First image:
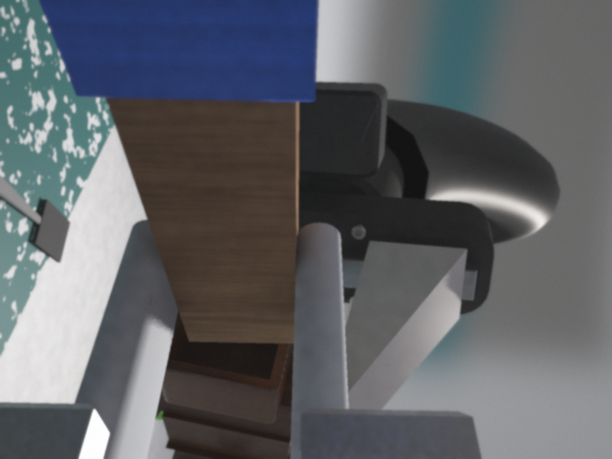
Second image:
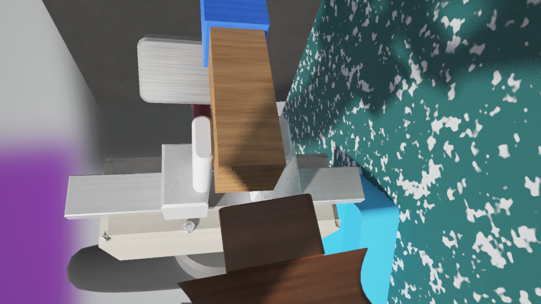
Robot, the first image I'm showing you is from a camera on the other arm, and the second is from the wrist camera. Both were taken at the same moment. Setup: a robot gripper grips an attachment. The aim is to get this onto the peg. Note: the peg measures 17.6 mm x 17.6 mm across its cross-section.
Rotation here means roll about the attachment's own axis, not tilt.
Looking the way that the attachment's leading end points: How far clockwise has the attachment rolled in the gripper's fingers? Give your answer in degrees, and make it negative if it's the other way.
2
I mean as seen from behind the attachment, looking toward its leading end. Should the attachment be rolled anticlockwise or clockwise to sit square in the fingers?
Anticlockwise
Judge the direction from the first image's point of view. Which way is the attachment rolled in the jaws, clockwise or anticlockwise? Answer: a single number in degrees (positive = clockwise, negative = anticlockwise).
-2
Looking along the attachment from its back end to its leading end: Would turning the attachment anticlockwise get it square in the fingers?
Yes
